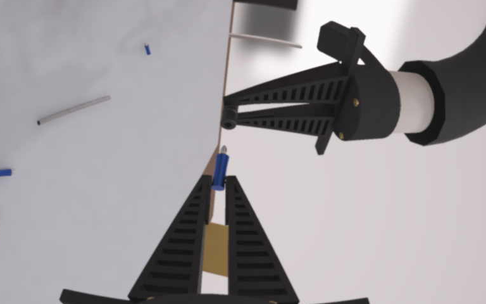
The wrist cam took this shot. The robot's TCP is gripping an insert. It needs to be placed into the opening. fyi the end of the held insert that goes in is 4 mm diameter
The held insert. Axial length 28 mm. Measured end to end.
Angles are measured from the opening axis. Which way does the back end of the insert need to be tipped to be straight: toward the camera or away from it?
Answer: The back end needs to be tipped toward the camera.
